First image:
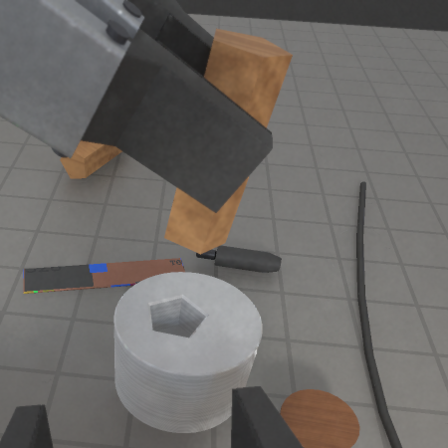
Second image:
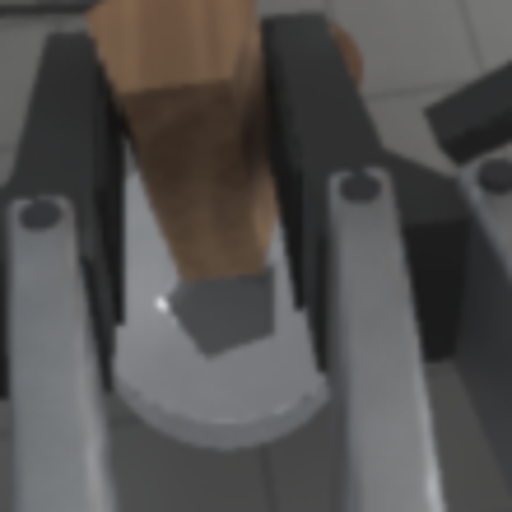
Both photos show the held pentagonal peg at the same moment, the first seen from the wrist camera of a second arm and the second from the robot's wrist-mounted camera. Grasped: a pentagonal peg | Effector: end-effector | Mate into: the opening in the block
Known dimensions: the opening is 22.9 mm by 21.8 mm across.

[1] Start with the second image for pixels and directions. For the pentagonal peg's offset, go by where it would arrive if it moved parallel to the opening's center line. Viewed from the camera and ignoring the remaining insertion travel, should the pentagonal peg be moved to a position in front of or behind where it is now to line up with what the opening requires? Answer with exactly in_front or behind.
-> in_front

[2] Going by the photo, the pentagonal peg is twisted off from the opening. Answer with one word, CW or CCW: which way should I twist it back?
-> CCW

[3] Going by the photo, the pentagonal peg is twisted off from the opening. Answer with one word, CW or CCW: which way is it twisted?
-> CW

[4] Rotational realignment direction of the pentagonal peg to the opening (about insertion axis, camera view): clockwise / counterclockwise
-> counterclockwise

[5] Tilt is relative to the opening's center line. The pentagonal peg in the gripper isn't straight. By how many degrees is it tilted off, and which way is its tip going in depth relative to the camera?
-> 7.9°, tip toward the camera

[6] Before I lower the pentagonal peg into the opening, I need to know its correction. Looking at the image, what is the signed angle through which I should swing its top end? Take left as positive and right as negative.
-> -5.0°

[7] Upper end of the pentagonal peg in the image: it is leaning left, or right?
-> left
